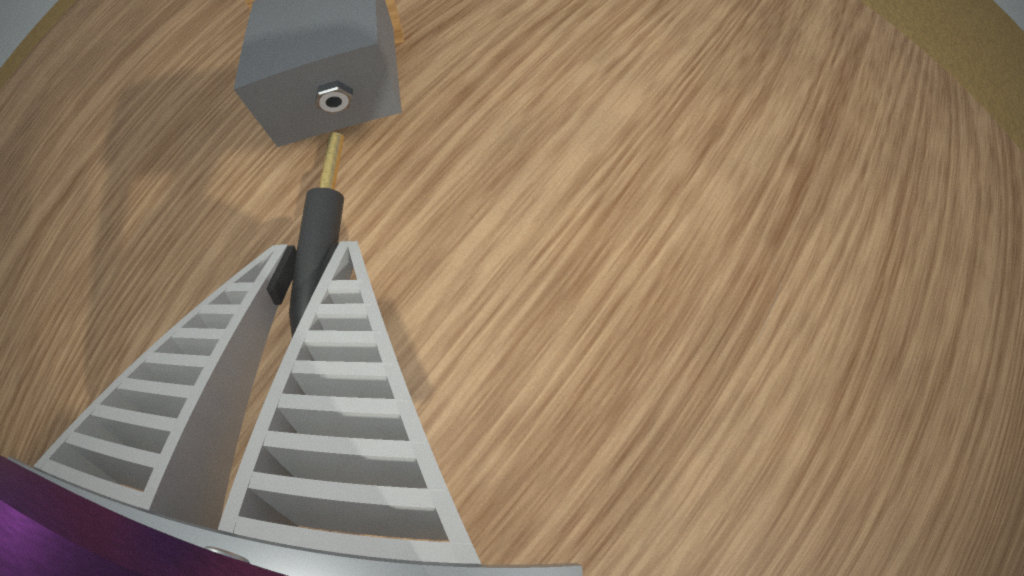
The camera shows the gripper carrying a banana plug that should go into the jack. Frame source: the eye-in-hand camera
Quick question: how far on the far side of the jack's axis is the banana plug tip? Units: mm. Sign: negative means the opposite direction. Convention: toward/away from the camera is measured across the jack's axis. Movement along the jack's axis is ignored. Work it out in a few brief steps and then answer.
Tip at [336, 135], jack at [333, 102]
Gap along the axis ≈ 9.7 mm
Pushed straight in, it lands at [336, 107]
Its miss has a component of 5.7 px away from the camera
Scale that way ≈ 2.5 px/mm
Offset = 5.7 / 2.5 = 2.3 mm
Answer: 2.3
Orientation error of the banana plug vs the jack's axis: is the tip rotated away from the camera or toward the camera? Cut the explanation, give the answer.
toward
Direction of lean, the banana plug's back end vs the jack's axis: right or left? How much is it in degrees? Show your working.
Tip at [336, 135]
30 mm back along its center line: [318, 243]
If it were straight, that would be at [341, 239]
The difference has a component of 24.1 px left
At about 4.31 px/mm, that's 24.1 / 4.31 = 5.6 mm
Its back end leans asin(5.6 / 30) = 11° that way, so its tip points right
Answer: left, 11 degrees
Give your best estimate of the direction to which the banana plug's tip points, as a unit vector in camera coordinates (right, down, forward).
[-0.01, -0.96, 0.29]
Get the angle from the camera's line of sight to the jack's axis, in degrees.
47 degrees
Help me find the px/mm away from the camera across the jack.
2.5
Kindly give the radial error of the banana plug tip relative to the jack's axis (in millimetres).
2.4 mm
